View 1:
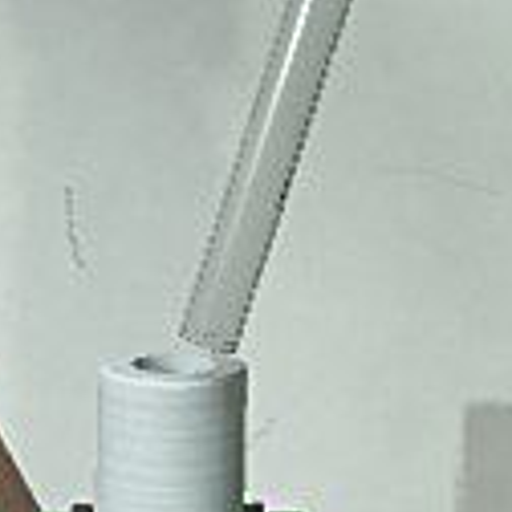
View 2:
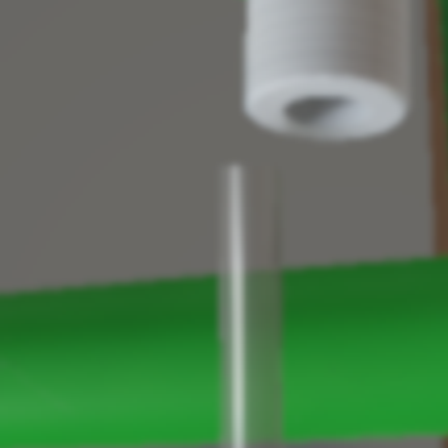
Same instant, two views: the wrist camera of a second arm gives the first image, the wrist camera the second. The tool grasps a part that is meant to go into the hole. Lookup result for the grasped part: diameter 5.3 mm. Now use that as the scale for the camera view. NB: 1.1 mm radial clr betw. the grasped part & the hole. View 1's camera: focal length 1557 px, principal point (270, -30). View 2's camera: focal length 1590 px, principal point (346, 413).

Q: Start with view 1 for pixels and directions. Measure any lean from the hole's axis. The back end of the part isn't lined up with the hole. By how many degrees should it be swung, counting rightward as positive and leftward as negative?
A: -17°

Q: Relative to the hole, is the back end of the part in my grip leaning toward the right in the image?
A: Yes

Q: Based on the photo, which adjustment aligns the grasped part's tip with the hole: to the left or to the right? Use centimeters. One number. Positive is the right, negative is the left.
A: -0.3

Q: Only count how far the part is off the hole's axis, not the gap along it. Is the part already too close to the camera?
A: Yes

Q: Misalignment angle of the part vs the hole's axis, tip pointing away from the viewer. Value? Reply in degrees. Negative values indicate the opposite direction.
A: 1

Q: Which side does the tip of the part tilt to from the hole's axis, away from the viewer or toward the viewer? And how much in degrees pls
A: away, 1 degree
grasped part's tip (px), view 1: (207, 341)
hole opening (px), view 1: (173, 363)
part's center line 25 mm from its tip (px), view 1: (297, 65)
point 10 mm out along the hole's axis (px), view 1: (176, 253)
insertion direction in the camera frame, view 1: [-0.02, 1.00, -0.01]
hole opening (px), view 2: (326, 111)
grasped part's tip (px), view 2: (249, 167)
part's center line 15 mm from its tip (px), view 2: (251, 343)
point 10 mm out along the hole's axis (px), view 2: (324, 227)
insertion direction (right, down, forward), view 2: [0.01, -0.98, 0.18]
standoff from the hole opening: 0.4 cm
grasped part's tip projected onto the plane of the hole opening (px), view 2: (250, 126)
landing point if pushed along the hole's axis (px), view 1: (206, 383)

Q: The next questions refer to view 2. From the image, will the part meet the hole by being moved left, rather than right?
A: No

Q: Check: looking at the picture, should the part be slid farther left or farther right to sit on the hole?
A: Farther right

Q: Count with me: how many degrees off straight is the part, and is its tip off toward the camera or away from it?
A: 17 degrees, toward the camera.
